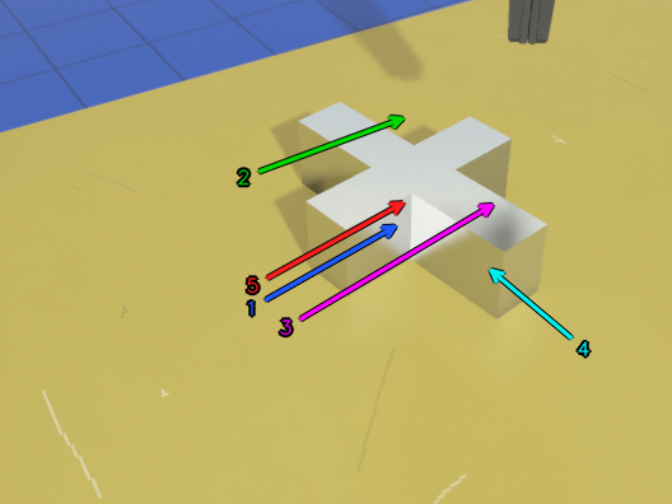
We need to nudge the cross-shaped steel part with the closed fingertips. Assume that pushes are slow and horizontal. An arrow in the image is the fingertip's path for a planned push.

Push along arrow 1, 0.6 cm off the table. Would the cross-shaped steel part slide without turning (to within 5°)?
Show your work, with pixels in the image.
The push goes from (266, 299) to (394, 226).
In the image, it goes mostly right.
The center of mass is at (412, 201). Projected to the push's height, it's at (411, 217).
The push's line passes through the center of mass.
Pushing right, through the center of mass, slides it with almost no turn.
Answer: Yes.
